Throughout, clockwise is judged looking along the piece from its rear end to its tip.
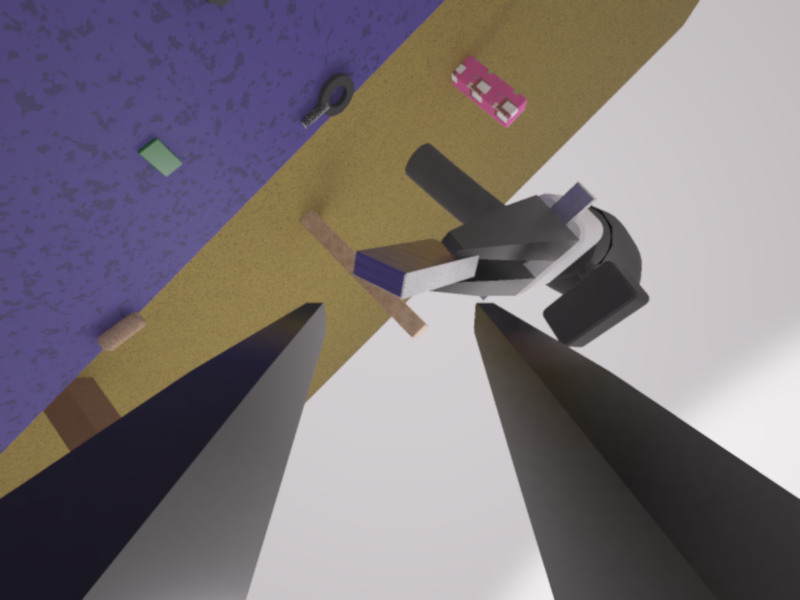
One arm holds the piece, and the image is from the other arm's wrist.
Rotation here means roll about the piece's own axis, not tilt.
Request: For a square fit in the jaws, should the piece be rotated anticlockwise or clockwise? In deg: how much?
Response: anticlockwise, 30 deg
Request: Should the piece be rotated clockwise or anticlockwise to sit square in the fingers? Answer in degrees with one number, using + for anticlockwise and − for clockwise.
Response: 30
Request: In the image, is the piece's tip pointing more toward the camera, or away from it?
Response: toward
